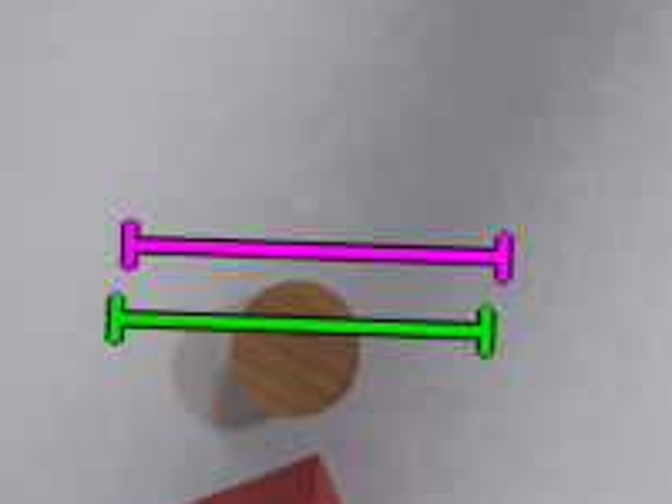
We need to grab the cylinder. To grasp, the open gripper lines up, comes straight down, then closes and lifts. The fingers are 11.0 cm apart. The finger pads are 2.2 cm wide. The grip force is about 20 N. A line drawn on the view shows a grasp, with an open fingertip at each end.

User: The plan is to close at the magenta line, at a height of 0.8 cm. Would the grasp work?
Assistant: No
